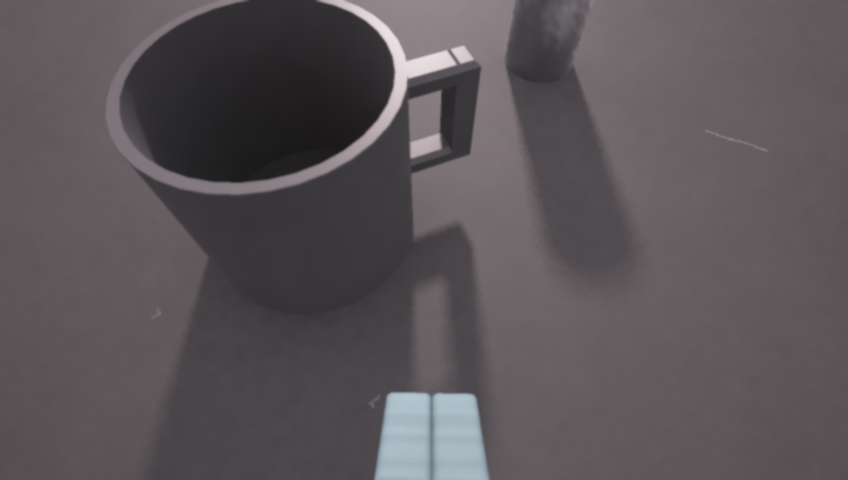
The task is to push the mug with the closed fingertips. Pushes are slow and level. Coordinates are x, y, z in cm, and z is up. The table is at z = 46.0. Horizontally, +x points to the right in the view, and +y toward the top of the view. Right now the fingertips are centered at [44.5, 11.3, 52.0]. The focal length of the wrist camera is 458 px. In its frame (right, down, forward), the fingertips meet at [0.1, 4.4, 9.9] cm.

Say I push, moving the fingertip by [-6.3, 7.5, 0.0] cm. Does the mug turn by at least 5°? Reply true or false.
true

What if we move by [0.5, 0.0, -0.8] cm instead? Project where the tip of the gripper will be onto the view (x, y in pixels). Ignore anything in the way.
[451, 448]

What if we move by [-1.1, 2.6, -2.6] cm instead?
[391, 360]

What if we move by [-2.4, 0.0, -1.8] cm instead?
[334, 452]

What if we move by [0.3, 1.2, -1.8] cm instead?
[440, 403]
